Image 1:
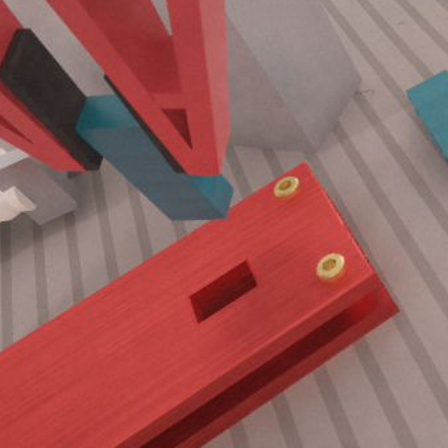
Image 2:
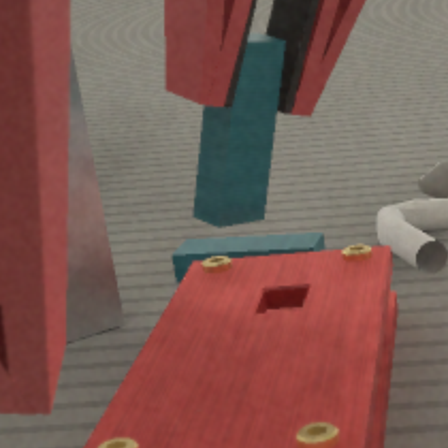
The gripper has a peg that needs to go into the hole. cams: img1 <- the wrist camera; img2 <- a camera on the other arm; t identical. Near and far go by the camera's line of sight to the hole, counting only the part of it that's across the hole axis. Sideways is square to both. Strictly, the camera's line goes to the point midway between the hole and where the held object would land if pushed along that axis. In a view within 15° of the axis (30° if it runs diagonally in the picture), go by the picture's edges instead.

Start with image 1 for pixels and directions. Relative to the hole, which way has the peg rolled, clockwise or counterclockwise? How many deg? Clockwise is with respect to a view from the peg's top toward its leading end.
clockwise, 36°

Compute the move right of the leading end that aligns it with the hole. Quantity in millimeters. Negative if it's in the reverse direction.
-7

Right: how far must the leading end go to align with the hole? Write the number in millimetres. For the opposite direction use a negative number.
-7

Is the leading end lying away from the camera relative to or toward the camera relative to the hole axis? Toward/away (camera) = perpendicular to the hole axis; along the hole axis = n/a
away

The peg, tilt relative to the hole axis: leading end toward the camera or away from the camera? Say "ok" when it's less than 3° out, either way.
away

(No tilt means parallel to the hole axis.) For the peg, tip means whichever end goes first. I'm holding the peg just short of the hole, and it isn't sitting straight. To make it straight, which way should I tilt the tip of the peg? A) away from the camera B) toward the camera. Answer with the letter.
B
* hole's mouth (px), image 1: [221, 289]
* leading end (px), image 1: [203, 204]
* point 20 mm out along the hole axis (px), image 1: [155, 220]
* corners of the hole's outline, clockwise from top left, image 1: [187, 295], [244, 258], [256, 284], [196, 323]
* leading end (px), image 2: [228, 218]
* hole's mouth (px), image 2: [281, 298]
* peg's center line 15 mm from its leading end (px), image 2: [239, 125]
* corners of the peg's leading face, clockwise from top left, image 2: [192, 217], [238, 209], [264, 219], [219, 227]
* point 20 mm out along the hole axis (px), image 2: [263, 175]
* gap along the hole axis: 12 mm
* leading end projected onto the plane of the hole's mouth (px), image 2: [240, 290]
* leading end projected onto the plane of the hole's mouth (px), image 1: [238, 246]
